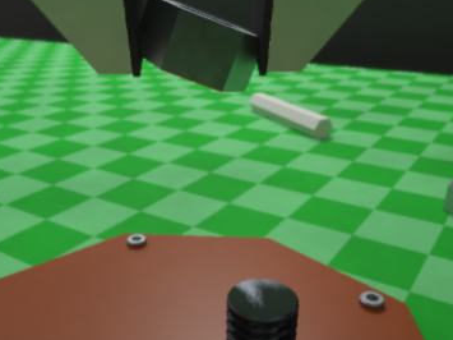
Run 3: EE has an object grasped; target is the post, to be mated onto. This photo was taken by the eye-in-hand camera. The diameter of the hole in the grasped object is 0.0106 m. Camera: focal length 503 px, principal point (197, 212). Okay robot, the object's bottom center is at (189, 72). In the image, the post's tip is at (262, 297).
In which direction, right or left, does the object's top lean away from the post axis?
right
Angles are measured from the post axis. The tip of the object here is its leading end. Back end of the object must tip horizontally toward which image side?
Left
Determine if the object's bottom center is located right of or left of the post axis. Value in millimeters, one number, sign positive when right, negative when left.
-11
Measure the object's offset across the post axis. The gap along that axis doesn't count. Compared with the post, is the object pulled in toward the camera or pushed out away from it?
Pushed out
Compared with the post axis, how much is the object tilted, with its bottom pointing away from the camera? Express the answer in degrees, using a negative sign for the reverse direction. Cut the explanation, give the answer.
-3
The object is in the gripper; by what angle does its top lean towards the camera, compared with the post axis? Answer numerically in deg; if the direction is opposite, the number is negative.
-3
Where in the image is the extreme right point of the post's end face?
(298, 298)
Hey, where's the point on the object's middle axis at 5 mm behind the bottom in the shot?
(200, 40)
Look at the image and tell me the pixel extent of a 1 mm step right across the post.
7.5
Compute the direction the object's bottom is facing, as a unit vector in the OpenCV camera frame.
[-0.34, 0.86, 0.37]
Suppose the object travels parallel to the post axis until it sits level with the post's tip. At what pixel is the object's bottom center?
(192, 221)
